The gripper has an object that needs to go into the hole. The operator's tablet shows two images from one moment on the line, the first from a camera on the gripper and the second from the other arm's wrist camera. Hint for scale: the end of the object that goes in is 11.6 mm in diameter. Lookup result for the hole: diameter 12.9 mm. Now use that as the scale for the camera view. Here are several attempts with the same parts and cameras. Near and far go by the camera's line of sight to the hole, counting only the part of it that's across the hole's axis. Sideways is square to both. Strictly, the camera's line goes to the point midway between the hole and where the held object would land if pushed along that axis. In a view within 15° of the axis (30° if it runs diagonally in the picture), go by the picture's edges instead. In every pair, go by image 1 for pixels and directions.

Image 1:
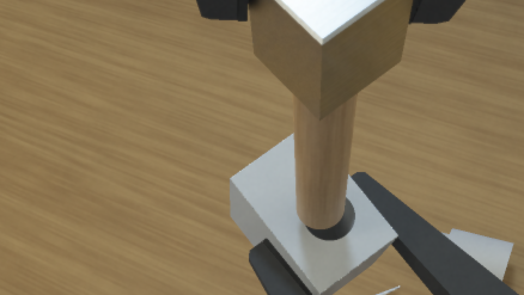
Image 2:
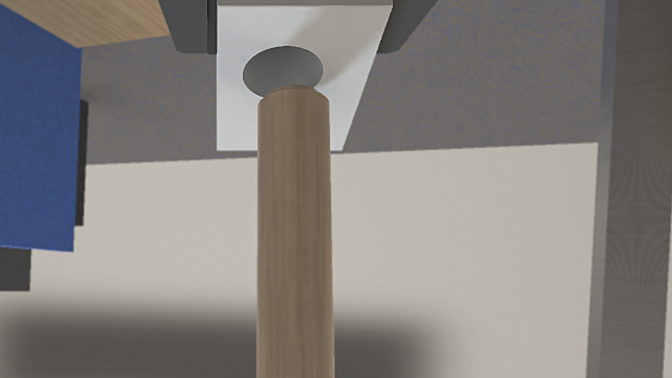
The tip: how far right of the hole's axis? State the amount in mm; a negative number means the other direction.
-3

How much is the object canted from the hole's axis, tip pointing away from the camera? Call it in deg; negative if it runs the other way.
-6

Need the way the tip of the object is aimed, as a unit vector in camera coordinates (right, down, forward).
[0.10, 0.33, 0.94]

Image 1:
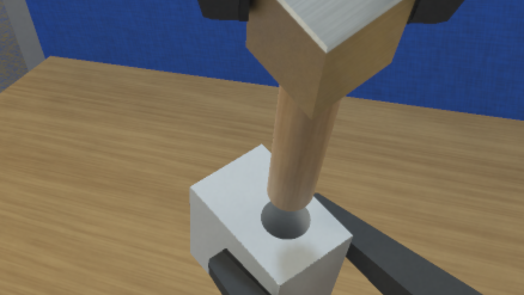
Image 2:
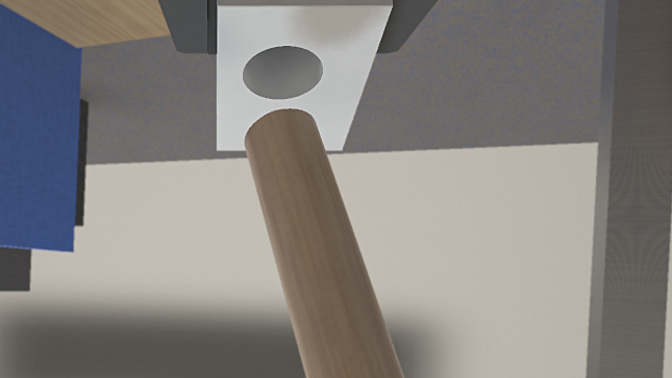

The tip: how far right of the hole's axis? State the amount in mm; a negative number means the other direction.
0

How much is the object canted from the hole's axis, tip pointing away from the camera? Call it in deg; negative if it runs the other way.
13

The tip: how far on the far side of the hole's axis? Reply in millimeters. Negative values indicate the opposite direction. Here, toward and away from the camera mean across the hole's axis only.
2

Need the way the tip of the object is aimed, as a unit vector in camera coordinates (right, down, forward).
[0.00, 0.26, 0.96]

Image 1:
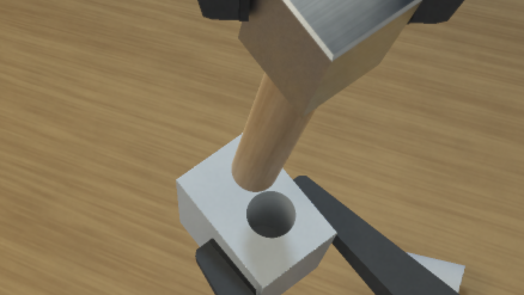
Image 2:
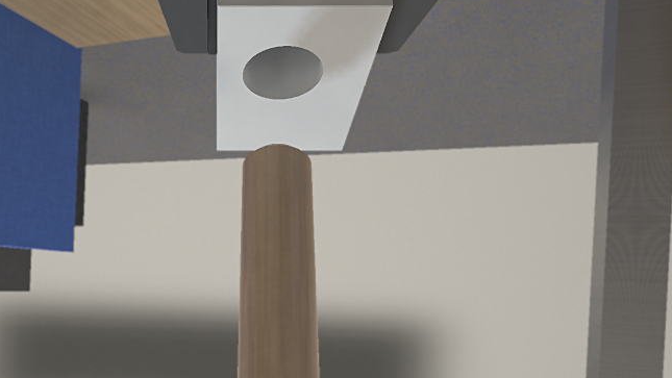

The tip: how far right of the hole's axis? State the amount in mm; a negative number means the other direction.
-7

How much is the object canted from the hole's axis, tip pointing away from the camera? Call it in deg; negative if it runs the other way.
2

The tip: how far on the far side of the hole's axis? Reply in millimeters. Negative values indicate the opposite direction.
6

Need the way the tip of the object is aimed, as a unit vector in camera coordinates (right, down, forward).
[-0.12, 0.19, 0.97]

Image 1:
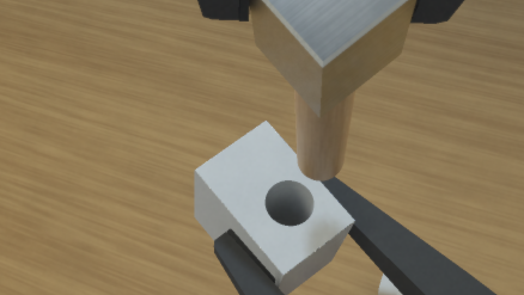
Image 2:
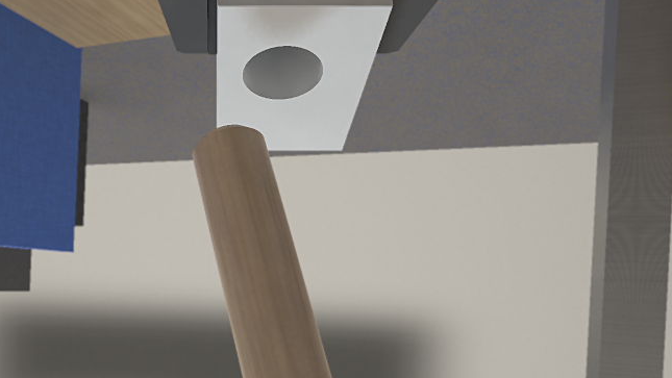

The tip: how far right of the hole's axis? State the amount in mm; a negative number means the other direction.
4

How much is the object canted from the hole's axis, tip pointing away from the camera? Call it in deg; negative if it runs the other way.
10

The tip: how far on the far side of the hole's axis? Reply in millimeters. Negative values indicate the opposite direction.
8

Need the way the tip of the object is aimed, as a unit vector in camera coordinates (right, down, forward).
[0.11, 0.15, 0.98]

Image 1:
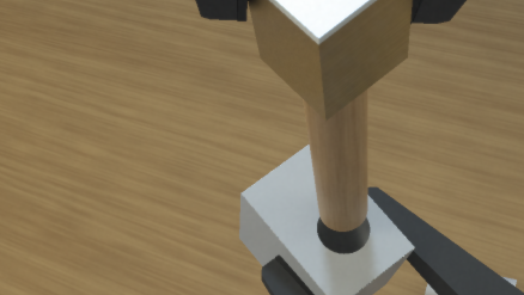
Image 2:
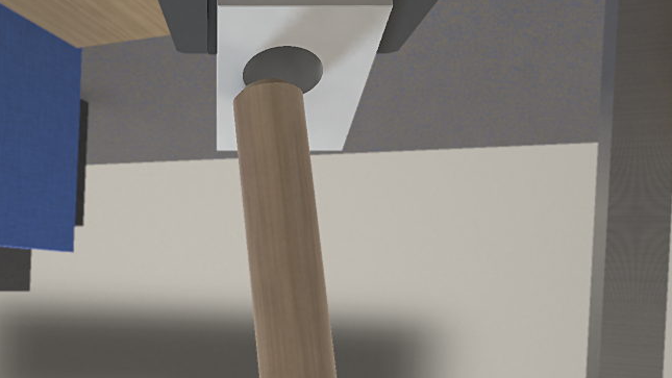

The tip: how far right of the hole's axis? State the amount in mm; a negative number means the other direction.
-2

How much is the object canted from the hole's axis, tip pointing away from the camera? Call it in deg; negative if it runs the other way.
0

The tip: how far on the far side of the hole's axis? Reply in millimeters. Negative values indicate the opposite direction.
3

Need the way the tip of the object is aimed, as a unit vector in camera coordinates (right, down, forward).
[0.18, 0.34, 0.92]

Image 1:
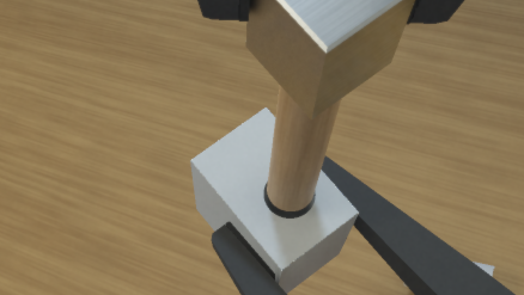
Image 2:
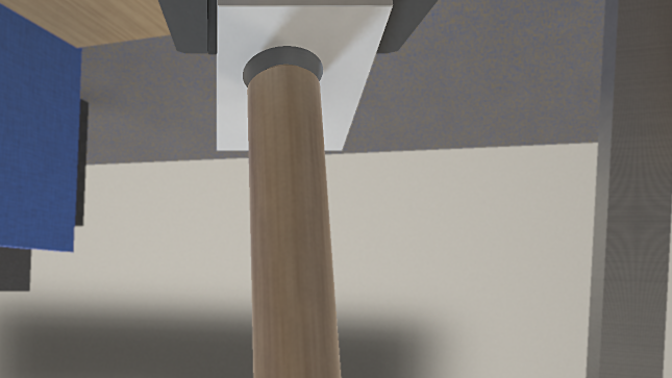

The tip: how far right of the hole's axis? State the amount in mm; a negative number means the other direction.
0

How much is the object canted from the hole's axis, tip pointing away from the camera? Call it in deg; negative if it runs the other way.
0

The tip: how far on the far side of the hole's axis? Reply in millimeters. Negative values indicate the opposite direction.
0

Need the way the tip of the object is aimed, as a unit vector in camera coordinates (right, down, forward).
[0.00, 0.26, 0.96]
